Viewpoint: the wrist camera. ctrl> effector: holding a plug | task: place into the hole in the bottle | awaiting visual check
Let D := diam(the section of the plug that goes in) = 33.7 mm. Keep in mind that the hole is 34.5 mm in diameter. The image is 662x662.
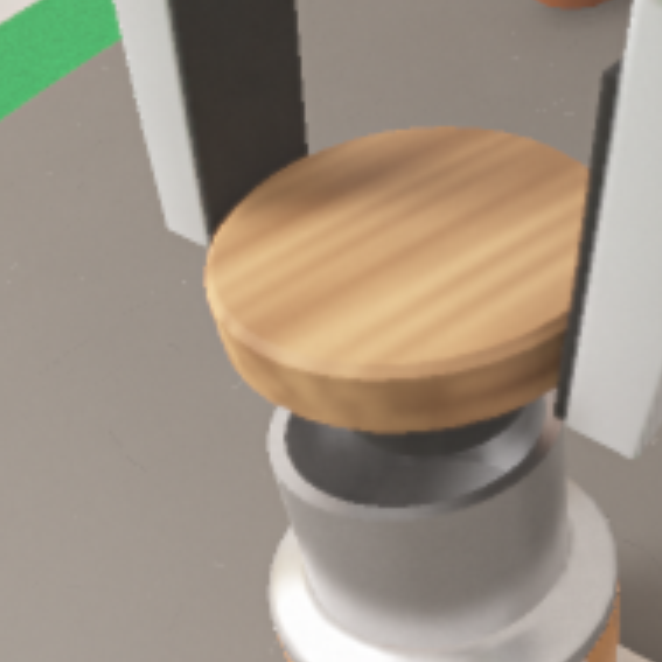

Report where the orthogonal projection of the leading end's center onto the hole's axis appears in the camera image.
(408, 388)
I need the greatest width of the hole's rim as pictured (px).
264
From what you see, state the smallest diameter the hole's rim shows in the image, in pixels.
163
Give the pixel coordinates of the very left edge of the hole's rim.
(284, 436)
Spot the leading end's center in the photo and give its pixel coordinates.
(433, 381)
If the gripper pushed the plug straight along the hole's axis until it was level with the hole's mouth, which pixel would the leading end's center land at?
(437, 407)
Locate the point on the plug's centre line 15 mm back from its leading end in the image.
(420, 289)
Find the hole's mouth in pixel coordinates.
(413, 414)
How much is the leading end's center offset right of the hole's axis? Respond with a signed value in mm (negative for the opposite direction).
+3.3
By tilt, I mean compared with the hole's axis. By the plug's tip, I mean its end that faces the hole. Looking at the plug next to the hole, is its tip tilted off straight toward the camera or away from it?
Its tip is tilted off away from the camera.
